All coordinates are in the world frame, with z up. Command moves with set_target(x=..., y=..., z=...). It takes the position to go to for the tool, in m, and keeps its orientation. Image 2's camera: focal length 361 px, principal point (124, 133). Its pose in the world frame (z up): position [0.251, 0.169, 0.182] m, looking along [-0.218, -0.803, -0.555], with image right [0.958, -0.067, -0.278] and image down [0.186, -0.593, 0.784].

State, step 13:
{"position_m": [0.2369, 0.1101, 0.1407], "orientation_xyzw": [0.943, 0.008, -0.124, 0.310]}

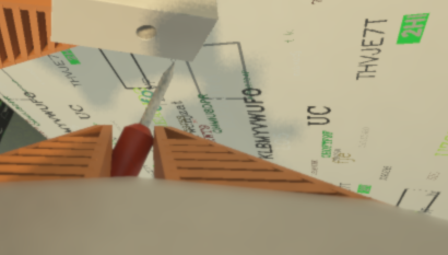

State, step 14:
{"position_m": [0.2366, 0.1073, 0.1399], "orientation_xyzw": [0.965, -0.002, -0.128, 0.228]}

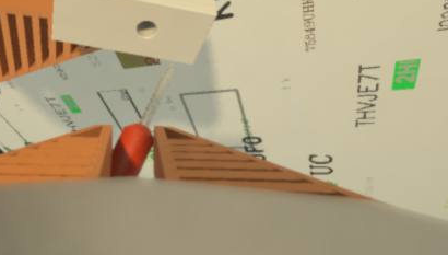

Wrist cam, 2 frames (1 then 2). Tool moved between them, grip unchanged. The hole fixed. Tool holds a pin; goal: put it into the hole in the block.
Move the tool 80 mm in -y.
set_target(x=0.2366, y=0.0273, z=0.1399)
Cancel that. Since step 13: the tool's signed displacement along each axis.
[-0.0003, -0.0028, -0.0008]
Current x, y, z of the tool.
[0.2366, 0.1073, 0.1399]
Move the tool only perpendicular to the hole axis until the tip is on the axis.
set_target(x=0.2308, y=0.1148, z=0.1414)
